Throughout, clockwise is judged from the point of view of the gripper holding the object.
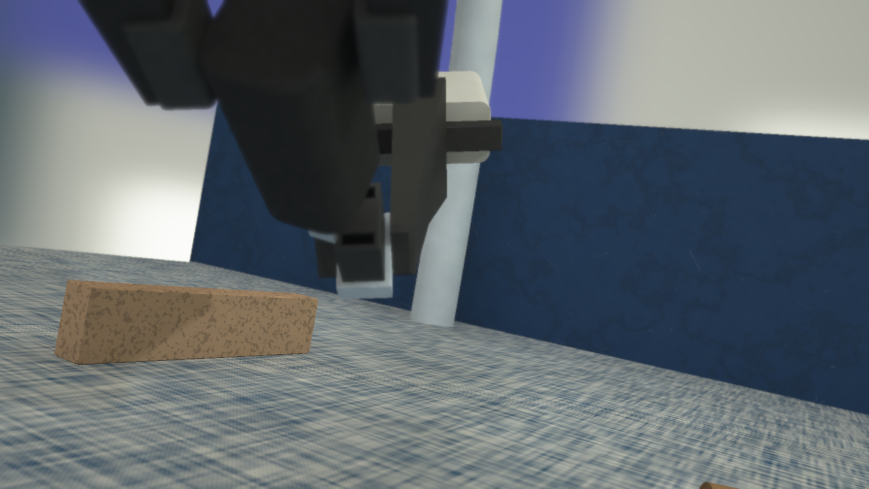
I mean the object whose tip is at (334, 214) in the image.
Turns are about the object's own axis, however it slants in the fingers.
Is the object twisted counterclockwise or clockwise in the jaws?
clockwise
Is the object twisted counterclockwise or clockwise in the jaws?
clockwise
